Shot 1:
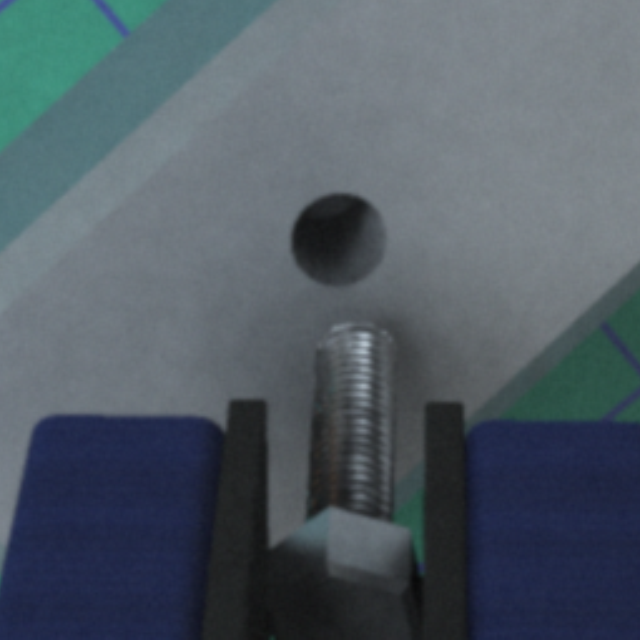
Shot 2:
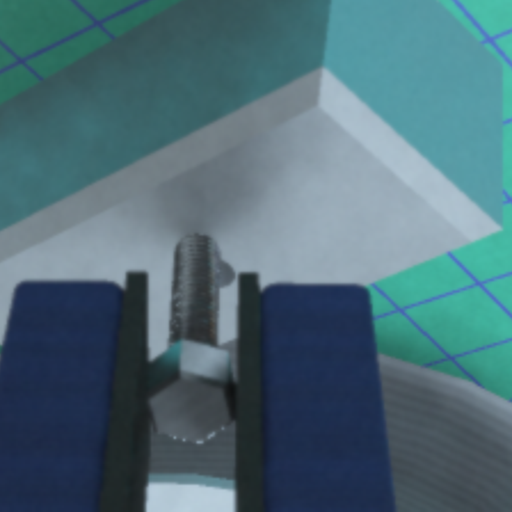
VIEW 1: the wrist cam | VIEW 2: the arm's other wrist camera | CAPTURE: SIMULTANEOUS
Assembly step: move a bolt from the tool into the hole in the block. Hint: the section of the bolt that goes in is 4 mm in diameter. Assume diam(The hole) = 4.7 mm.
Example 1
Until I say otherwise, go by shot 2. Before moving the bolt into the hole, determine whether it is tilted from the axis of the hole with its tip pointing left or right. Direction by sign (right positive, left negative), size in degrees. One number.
-5

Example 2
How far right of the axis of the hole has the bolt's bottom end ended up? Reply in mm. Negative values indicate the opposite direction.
-1.3

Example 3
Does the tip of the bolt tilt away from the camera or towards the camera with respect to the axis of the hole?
Away

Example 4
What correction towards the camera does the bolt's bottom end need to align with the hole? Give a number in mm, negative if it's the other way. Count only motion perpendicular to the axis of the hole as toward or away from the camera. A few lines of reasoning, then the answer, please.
Shot 2: tip at (197, 251), hole at (208, 272)
Shot 1: tip at (356, 353), hole at (339, 240)
Let g be the gap along the axis, d the offset away from shot 2's camera, and s the offset to the right in shot 2
s ≈ -1.3 mm
In shot 2 it looks -1.6 mm out along the axis: 0.82 g + 0.58 d = -1.6
In shot 1 it looks 5.4 mm out along the axis: 0.33 g - 0.87 d - 0.37 s = 5.4
Solving: g = 1.6 mm, d = -5.0 mm
Final answer: -5.0
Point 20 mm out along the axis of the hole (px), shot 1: (385, 394)
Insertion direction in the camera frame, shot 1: [-0.13, -0.13, 0.98]
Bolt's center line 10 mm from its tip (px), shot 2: (193, 329)
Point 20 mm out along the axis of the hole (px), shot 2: (170, 485)
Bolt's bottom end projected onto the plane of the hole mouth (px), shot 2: (200, 235)
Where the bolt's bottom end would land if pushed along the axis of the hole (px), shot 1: (353, 341)

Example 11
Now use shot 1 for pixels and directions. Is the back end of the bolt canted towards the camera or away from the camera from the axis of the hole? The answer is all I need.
Away

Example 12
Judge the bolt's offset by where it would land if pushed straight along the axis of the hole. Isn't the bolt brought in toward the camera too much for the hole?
No

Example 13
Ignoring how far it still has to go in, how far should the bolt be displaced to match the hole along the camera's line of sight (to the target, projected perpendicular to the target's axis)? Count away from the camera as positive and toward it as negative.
-5.1 mm
